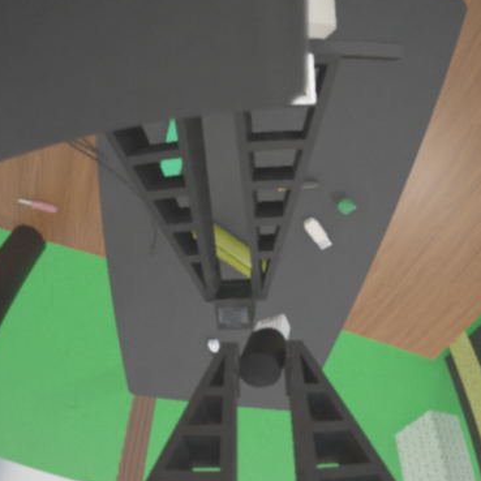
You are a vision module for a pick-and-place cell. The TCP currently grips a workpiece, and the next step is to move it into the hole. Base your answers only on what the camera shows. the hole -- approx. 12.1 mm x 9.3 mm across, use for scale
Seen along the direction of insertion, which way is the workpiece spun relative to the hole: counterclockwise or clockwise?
It's spun counterclockwise.

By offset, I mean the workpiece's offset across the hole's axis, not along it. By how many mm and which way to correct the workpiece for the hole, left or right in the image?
17.4 mm left

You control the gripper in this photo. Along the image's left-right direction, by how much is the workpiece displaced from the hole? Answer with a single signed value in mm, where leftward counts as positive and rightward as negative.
-17.4 mm

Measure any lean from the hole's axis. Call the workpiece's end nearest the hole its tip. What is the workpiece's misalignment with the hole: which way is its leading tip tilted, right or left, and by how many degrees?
Right, 6.9 degrees

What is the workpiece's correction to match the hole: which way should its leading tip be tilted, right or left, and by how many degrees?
Left, 6.9 degrees

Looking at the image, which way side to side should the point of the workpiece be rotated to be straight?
Left
